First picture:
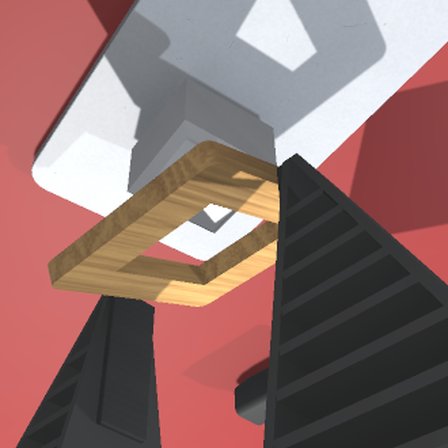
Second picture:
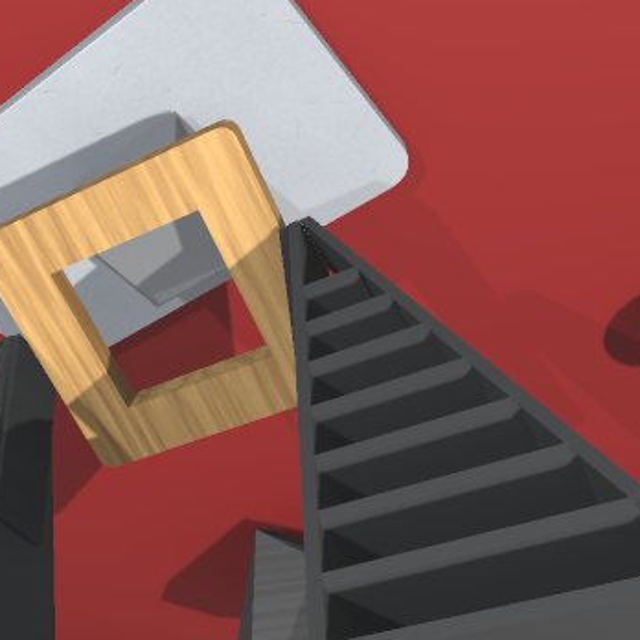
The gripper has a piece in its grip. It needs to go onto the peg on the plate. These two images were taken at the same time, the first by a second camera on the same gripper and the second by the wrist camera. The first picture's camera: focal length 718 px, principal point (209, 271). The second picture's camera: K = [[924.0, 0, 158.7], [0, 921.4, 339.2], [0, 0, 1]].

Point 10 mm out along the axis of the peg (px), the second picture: (166, 293)
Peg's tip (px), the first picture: (201, 187)
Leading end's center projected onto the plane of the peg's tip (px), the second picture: (166, 250)
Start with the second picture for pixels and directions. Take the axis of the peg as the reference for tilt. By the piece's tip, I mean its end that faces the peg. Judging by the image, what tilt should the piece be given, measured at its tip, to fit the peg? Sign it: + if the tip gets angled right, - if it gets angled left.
-10.3°
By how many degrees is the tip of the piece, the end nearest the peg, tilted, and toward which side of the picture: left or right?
10.3° to the right
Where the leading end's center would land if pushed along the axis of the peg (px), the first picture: (201, 187)
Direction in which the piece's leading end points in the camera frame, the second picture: [0.18, -0.45, 0.87]
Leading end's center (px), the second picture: (166, 302)
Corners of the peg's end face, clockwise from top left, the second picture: (85, 244), (174, 187), (245, 255), (159, 305)
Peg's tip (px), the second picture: (166, 250)
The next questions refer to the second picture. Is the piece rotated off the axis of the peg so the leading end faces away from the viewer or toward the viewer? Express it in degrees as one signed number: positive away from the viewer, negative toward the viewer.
21.6
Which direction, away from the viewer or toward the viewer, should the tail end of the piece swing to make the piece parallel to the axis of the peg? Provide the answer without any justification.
Away
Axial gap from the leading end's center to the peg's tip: 11.9 mm
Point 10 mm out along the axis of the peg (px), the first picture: (200, 221)
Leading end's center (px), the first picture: (200, 228)
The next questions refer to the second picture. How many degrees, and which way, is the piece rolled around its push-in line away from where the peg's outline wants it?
10.3° clockwise.
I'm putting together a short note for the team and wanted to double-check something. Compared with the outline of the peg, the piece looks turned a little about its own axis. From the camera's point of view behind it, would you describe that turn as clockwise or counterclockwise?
Clockwise
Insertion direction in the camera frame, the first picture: [0.00, -0.75, 0.66]
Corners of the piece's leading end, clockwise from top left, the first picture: (42, 265), (205, 136), (349, 193), (197, 289)
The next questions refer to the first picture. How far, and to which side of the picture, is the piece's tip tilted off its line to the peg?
16.2° to the left
